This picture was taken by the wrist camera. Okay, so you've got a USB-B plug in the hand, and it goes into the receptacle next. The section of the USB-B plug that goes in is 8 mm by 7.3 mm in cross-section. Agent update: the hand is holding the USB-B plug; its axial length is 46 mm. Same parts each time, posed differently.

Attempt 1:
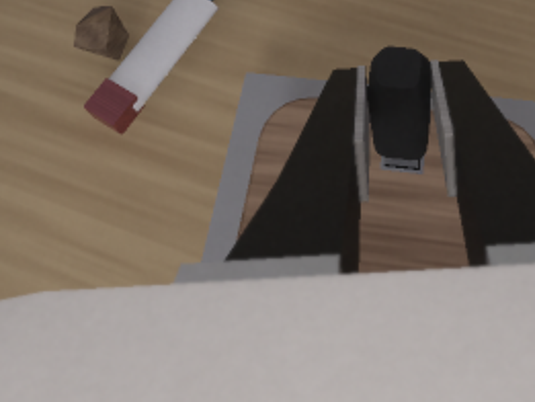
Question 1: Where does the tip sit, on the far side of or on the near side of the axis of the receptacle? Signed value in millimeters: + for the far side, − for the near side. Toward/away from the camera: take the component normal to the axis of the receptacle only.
0
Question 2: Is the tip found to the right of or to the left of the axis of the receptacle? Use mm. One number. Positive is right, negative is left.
0
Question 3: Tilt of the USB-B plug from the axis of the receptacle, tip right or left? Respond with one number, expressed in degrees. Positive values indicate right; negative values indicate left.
0
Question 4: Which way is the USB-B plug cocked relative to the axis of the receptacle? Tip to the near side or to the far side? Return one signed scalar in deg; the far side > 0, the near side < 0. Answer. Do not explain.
0

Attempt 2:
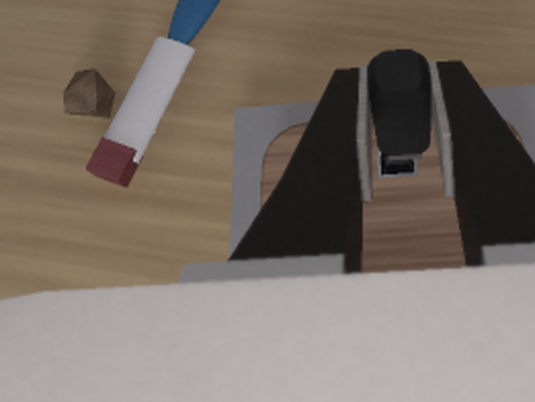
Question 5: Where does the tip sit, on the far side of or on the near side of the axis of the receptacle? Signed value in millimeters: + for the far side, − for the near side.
-2
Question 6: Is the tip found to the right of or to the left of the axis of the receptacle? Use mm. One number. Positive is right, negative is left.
2
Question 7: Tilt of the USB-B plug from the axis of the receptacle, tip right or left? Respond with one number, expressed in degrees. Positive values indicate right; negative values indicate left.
-1
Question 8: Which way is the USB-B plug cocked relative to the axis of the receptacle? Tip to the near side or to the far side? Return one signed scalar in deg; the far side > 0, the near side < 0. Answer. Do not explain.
1
